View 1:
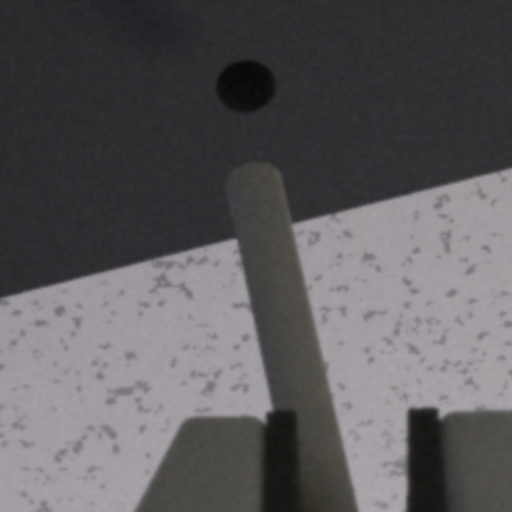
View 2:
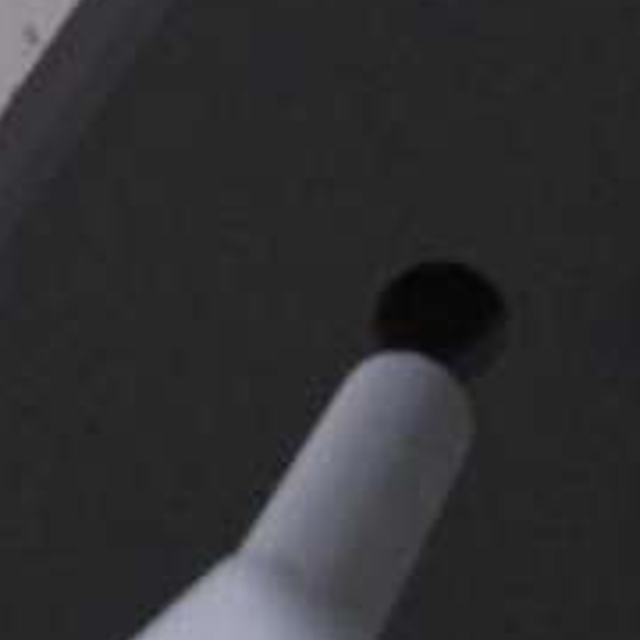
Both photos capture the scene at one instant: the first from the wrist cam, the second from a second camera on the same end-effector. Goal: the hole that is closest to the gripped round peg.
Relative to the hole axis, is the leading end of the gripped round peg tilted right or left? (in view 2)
Right

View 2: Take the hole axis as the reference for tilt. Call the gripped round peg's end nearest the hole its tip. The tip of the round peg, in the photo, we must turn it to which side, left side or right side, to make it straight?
left

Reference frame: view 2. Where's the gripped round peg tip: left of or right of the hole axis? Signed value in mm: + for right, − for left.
-1.1

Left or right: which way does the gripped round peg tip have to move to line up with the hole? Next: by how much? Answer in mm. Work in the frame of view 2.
1.1 mm right

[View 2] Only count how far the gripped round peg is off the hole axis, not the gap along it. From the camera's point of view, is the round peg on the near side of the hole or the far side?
The near side.

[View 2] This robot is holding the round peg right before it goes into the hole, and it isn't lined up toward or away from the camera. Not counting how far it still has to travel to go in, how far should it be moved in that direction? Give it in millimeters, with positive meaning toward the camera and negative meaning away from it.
-1.1 mm

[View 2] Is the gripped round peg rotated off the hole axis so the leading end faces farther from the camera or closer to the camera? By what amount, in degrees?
2° farther

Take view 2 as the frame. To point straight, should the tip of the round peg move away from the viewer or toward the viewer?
toward
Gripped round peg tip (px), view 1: [253, 180]
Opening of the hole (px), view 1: [245, 86]
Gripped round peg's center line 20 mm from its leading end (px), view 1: [296, 378]
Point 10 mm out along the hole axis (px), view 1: [252, 161]
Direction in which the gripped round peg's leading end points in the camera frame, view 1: [-0.17, -0.85, 0.50]
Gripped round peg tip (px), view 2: [407, 415]
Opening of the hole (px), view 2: [444, 326]
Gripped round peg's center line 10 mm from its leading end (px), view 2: [337, 540]
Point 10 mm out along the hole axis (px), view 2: [437, 444]
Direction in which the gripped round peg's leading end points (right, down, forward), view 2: [0.31, -0.13, 0.94]
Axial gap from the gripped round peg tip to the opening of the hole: 10.3 mm
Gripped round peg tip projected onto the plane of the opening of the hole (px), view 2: [416, 295]
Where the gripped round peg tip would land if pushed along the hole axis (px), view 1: [245, 102]

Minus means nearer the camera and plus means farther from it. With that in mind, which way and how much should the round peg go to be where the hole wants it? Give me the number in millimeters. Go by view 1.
-1.5 mm

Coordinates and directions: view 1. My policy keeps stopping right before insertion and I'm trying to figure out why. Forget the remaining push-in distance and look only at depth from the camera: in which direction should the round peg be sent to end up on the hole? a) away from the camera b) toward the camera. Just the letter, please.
b
